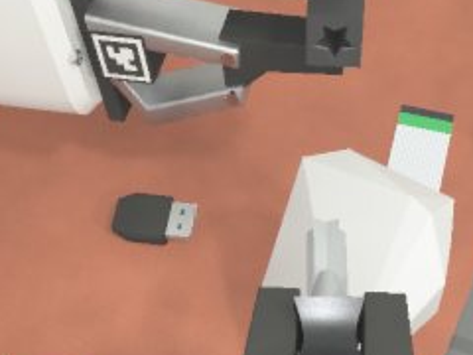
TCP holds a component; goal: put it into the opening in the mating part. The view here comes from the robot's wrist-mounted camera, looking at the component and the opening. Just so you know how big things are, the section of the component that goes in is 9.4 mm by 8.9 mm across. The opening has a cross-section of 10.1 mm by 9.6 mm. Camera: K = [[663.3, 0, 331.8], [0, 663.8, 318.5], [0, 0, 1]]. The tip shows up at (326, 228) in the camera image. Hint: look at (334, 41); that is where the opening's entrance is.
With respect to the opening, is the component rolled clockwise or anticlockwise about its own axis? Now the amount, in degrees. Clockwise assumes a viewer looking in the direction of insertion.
0.0°

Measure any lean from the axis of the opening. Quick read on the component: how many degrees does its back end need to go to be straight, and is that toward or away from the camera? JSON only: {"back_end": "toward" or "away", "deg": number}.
{"back_end": "toward", "deg": 2.7}

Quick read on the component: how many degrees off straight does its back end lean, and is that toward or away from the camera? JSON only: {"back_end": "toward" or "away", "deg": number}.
{"back_end": "away", "deg": 2.7}

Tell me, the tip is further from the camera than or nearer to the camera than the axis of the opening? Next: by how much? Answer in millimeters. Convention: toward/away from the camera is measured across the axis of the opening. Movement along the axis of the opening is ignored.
Further, 4.4 mm

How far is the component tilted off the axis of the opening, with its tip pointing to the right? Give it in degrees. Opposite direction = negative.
-3.6

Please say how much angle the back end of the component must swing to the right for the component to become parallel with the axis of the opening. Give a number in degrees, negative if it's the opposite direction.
-3.6
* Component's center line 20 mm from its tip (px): (327, 302)
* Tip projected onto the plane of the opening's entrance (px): (335, 55)
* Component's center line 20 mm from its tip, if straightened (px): (322, 300)
